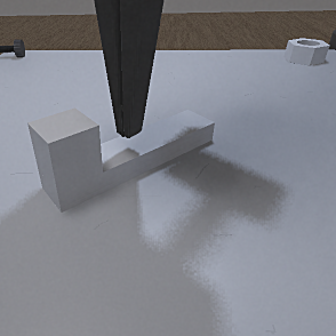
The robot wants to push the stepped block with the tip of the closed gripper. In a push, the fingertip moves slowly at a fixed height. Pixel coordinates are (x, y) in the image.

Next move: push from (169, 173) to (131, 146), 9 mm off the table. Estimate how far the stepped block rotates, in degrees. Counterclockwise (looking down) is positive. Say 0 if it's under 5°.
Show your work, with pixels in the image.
In the image, it goes mostly left.
The center of mass is at (115, 151). Projected to the push's height, it's at (115, 159).
The push's line passes above the center of mass.
Pushing left, above the center of mass, turns it counterclockwise.
Answer: 27
